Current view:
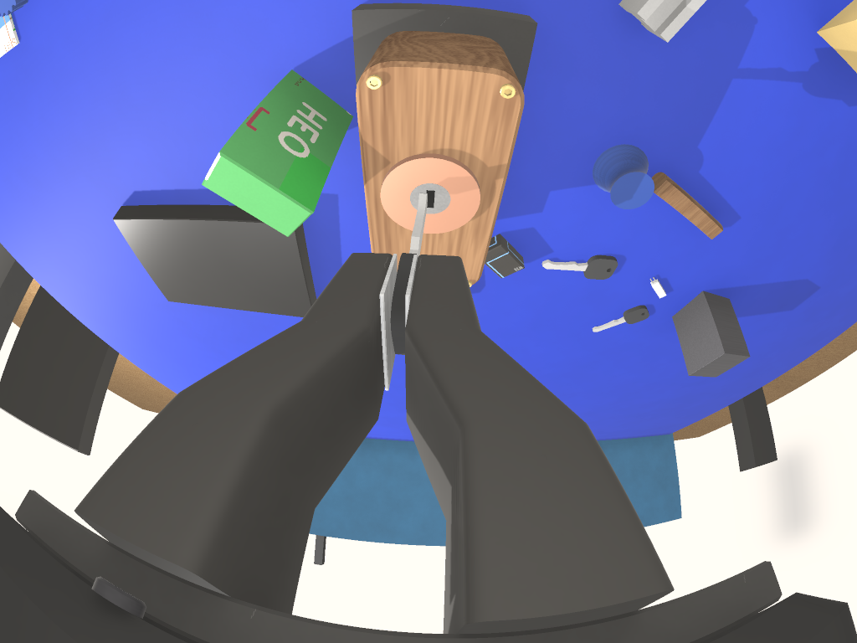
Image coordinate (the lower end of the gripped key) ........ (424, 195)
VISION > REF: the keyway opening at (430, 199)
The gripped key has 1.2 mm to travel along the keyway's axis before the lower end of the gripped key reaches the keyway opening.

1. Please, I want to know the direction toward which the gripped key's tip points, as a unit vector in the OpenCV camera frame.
[0.10, -0.85, 0.51]

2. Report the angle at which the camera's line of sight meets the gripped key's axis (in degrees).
39 degrees

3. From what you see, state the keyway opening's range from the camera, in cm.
11.4 cm

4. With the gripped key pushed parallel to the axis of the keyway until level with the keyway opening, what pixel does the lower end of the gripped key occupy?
(424, 193)

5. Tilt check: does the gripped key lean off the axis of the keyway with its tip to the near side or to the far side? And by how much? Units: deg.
0 degrees

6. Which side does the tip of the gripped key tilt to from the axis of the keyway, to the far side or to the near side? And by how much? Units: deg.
0 degrees

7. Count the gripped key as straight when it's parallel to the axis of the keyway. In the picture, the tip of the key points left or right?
right

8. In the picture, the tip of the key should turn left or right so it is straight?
left

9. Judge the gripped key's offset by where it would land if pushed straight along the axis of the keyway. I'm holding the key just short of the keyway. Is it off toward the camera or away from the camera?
It's off toward the camera.

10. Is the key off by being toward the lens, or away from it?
Toward the lens, 2.2 mm.

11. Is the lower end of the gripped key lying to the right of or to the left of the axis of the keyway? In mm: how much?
left, 2.0 mm

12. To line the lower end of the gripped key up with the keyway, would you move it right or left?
right

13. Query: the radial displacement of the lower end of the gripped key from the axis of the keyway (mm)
3.0 mm
